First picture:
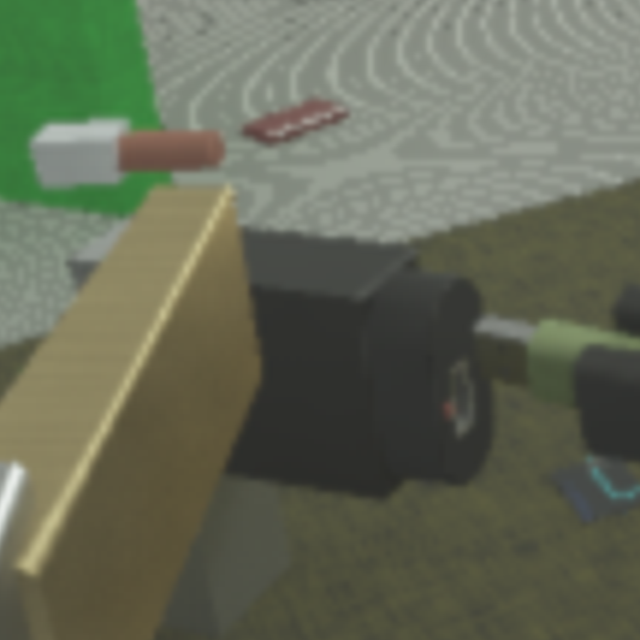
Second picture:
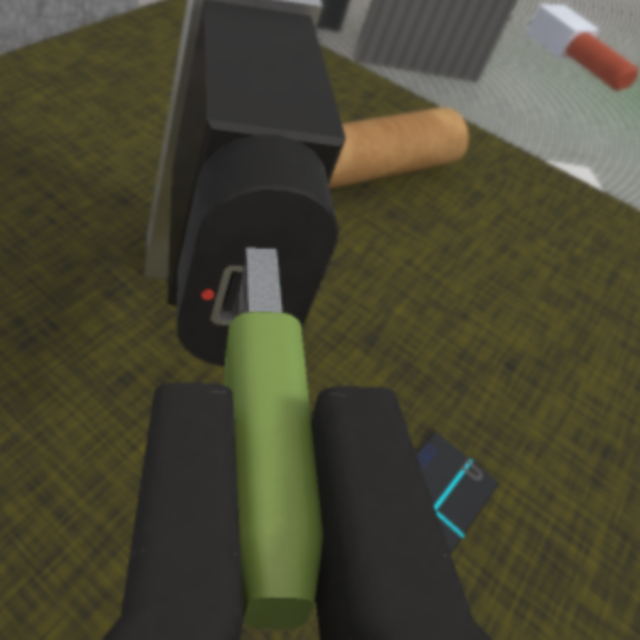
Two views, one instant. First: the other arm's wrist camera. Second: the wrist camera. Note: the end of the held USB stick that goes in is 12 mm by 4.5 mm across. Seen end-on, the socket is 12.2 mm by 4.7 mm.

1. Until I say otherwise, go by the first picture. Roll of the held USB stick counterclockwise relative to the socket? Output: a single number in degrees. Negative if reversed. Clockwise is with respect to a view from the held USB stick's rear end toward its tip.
+8

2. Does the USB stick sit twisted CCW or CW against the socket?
It sits twisted 8° CCW.

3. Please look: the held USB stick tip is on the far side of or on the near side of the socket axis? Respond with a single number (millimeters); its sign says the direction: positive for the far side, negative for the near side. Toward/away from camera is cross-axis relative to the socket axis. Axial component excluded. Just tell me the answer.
-6.3

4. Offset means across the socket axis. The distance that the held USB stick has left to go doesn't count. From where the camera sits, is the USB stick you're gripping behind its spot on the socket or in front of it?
In front
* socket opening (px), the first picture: (461, 397)
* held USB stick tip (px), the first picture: (481, 346)
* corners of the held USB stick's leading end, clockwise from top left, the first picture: (483, 314), (489, 364), (479, 378), (472, 328)
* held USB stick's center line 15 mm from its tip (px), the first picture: (553, 362)
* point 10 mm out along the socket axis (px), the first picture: (508, 404)
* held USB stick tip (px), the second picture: (257, 273)
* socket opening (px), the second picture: (238, 297)
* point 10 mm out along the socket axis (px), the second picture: (241, 346)
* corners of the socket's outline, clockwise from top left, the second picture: (231, 270), (260, 273), (244, 322), (217, 319)
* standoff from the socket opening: 5.7 mm
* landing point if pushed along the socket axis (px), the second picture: (254, 246)
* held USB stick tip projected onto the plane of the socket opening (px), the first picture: (454, 343)
